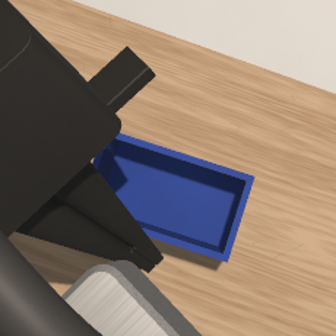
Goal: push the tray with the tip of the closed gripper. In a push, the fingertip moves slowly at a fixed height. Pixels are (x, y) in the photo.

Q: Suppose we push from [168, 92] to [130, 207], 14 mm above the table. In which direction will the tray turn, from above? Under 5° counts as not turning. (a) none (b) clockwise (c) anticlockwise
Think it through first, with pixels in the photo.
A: In the photo, it goes mostly down.
The center of mass is at [169, 194].
The push's line passes left of the center of mass.
Pushing down, left of the center of mass, turns it counterclockwise.
Answer: c
